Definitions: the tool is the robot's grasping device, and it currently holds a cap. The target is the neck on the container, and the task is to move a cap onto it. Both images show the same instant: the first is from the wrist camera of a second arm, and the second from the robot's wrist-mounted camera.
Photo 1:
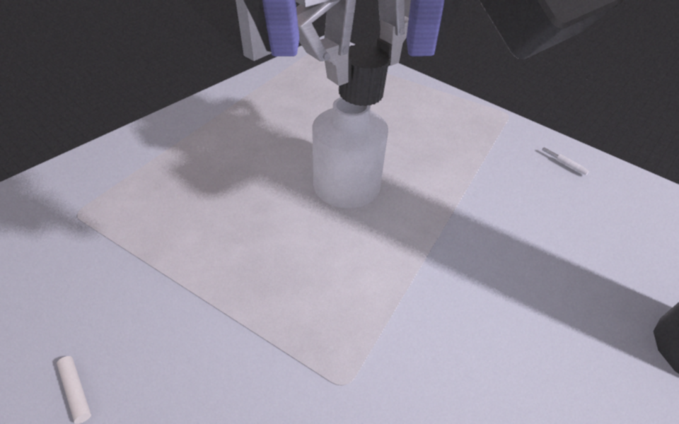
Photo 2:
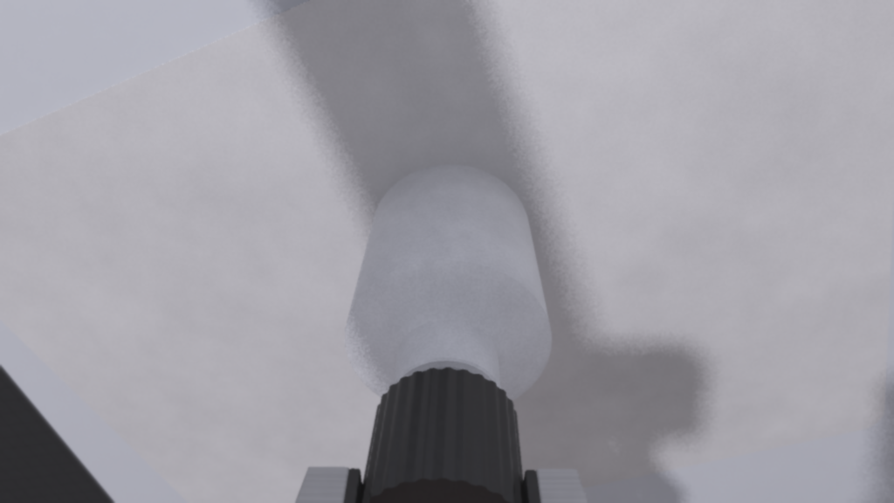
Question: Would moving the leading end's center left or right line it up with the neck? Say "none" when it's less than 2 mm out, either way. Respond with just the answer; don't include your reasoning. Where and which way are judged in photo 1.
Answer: left
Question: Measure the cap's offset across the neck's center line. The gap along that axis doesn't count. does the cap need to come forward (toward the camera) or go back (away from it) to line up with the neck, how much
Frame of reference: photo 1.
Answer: back, 8.1 mm
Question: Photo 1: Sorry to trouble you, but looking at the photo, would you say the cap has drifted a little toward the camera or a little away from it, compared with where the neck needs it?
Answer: toward
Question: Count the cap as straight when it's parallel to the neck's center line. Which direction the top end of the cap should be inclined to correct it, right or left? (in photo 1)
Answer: It should be inclined to the left.
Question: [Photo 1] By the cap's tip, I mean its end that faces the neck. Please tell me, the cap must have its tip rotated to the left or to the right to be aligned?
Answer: To the right.
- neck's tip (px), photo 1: (351, 105)
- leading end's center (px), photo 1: (360, 92)
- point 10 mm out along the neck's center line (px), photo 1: (352, 94)
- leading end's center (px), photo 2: (446, 421)
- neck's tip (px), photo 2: (446, 399)
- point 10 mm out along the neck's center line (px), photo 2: (445, 428)
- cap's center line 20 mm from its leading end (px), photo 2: (443, 491)
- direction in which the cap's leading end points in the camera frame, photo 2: [0.03, -0.50, 0.86]
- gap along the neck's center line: 16.6 mm
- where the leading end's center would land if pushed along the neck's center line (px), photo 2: (447, 372)
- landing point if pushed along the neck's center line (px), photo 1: (359, 111)
